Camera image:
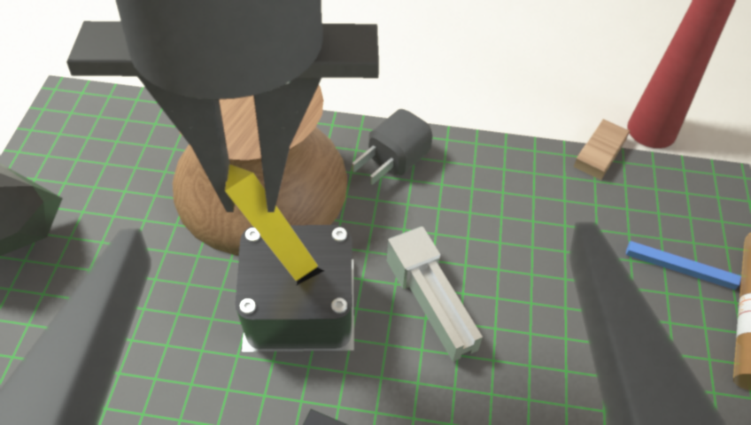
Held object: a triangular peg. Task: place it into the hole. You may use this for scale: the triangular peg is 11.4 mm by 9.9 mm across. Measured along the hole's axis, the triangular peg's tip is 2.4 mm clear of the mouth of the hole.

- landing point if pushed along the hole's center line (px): [303, 270]
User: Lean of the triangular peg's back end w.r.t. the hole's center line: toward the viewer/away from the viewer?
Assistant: away
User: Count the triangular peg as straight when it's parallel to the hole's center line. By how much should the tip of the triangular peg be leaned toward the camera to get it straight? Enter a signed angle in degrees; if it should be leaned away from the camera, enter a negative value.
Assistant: -3°
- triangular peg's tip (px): [303, 267]
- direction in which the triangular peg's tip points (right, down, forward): [0.24, 0.50, 0.83]
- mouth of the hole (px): [306, 270]
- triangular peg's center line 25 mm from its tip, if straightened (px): [300, 240]
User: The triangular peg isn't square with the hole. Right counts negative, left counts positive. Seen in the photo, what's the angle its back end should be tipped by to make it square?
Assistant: -16°
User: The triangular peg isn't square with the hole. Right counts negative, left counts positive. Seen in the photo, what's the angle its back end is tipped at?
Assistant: 16°
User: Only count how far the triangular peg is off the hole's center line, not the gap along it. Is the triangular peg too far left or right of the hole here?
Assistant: left
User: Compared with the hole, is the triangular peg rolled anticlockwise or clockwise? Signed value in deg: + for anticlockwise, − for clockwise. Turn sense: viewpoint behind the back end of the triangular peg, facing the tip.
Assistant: 0
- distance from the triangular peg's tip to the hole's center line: 1 mm
